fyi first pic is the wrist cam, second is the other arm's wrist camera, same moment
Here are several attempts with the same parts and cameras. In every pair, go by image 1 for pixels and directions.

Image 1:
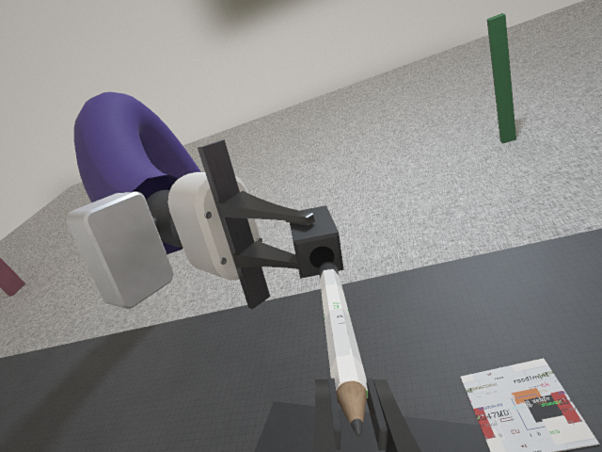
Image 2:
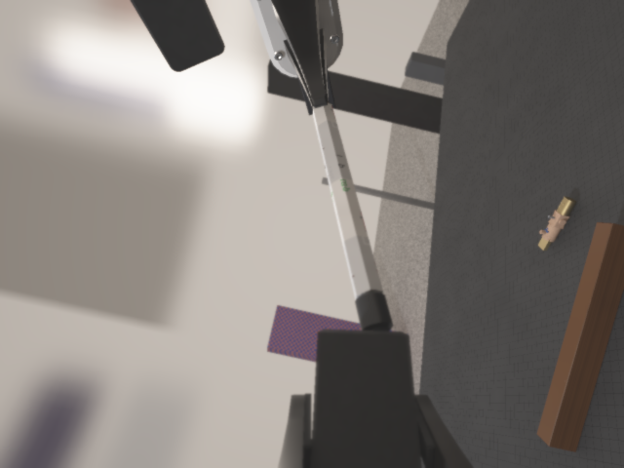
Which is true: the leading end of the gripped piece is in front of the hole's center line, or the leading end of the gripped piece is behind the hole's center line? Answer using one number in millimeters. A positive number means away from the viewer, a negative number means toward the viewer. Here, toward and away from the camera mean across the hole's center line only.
5

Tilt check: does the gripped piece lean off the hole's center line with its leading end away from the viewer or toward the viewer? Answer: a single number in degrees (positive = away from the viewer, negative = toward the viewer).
12.3

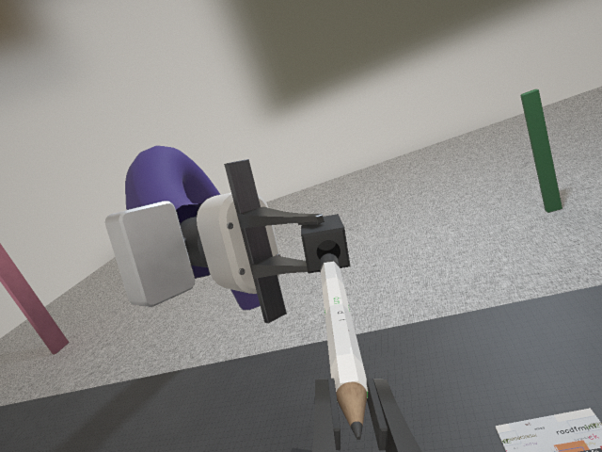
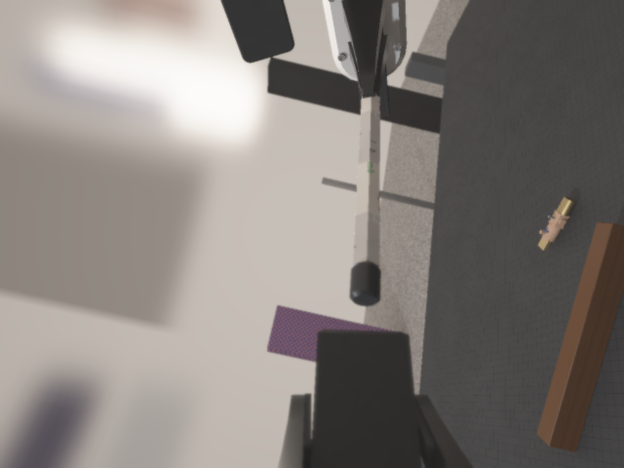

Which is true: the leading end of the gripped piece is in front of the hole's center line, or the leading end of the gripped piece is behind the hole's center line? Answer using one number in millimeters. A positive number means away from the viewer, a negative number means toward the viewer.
1

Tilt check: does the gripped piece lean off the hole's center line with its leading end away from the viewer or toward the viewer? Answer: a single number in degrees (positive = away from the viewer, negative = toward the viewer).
-2.6

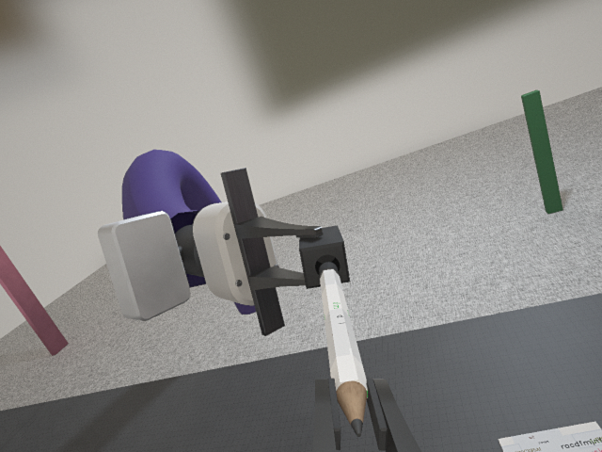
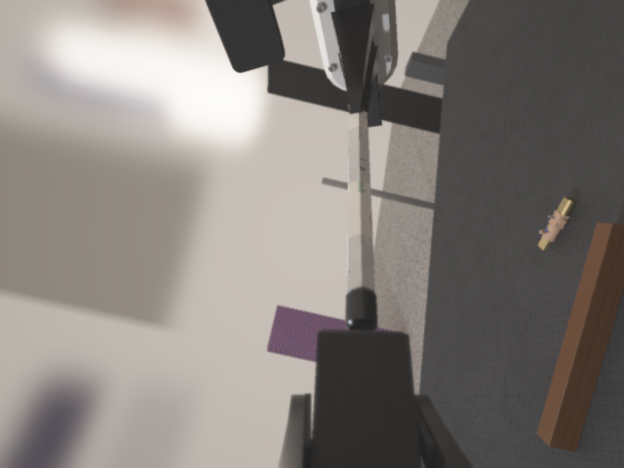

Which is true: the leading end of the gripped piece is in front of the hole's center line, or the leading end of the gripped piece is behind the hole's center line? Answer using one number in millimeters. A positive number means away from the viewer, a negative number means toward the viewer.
0

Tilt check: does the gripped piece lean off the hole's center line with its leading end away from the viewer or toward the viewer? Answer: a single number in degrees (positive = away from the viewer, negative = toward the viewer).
0.0

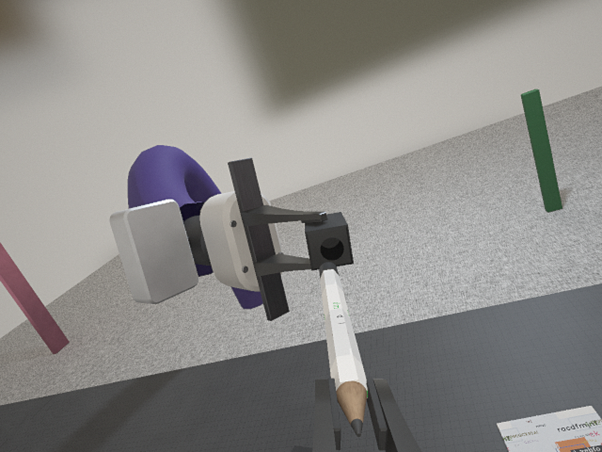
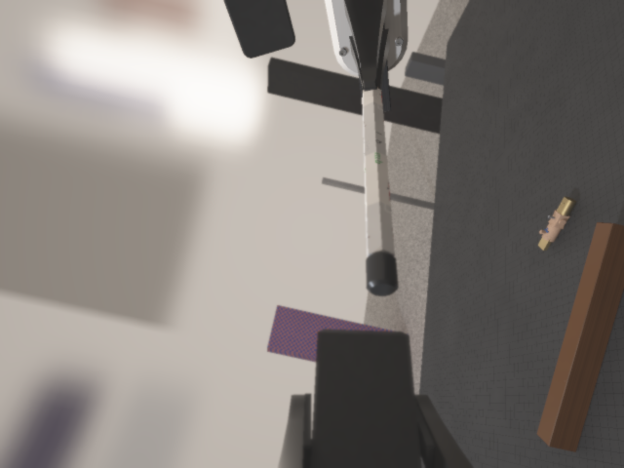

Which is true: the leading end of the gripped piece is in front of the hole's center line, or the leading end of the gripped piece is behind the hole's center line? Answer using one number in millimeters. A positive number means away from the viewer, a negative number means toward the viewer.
6

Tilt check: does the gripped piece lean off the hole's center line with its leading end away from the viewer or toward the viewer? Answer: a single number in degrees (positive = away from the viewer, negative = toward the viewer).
0.0
